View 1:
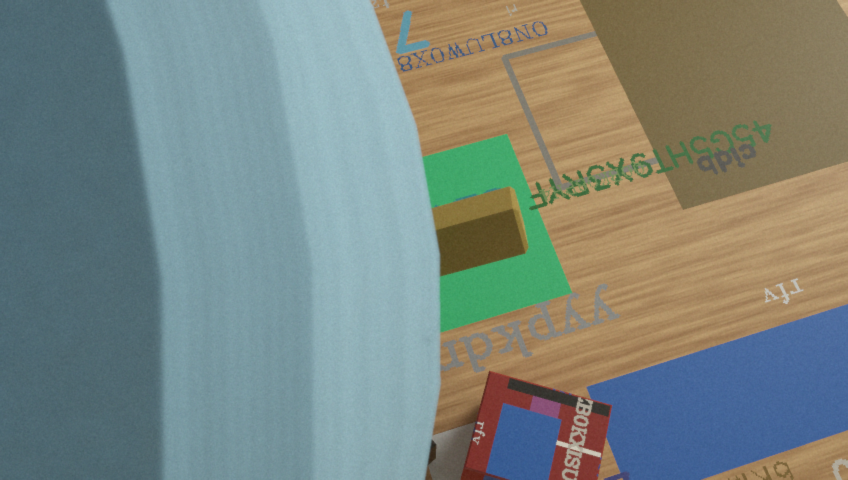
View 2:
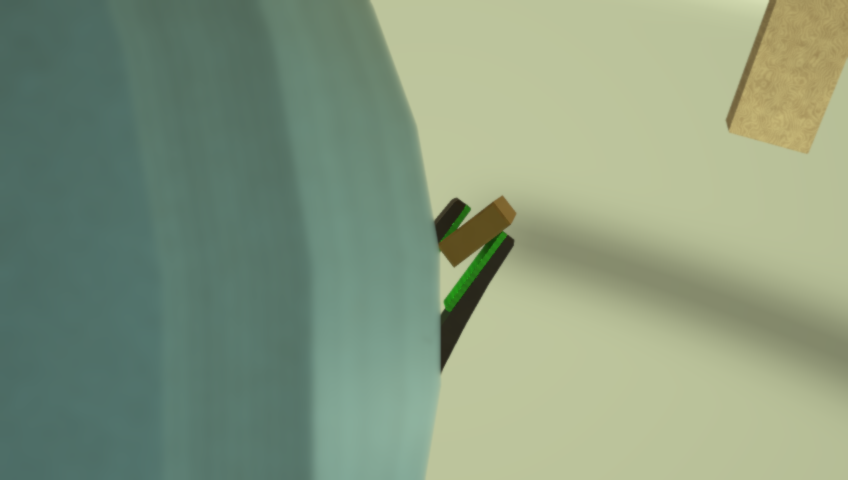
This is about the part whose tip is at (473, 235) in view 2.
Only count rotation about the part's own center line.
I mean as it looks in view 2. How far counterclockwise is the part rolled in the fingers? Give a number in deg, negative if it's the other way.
-15
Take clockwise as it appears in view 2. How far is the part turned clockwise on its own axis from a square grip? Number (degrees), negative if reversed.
15
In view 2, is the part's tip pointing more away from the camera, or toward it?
toward
